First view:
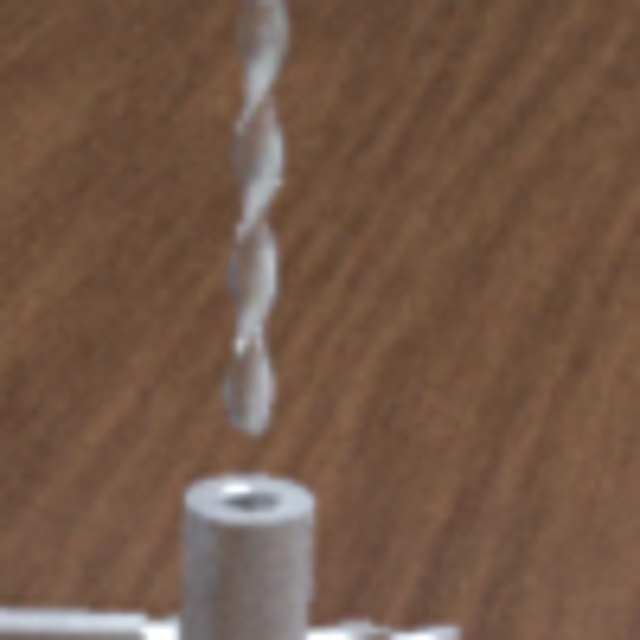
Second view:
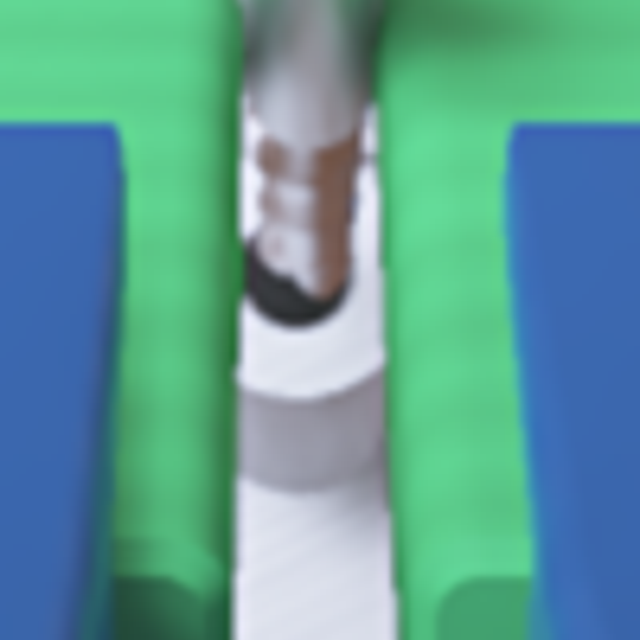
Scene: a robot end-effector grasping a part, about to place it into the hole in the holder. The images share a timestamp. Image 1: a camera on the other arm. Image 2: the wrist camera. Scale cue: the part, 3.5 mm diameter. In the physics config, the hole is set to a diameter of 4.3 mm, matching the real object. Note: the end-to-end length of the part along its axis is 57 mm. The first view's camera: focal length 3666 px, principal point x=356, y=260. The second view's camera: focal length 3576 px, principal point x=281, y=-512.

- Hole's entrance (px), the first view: x=248, y=499
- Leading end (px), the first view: x=246, y=424
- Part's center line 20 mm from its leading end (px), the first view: x=256, y=153
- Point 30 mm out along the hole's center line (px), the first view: x=263, y=93
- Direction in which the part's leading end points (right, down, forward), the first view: [-0.05, 0.95, 0.30]
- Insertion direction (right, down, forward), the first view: [-0.04, 0.95, 0.30]
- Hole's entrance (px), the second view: x=297, y=270
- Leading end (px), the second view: x=307, y=253
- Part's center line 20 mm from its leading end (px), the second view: x=308, y=157
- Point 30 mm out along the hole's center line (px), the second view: x=299, y=126
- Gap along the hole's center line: 5.6 mm
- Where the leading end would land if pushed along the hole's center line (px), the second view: x=306, y=275
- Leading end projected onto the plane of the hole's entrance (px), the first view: x=243, y=498

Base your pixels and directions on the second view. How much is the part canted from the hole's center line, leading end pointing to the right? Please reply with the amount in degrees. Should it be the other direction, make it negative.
0

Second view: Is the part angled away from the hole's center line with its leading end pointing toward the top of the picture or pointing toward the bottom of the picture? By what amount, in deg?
0 degrees

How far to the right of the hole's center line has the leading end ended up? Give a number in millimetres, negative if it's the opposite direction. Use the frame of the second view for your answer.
0.4

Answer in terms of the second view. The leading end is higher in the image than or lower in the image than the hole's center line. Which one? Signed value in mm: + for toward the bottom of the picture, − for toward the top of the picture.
0.2
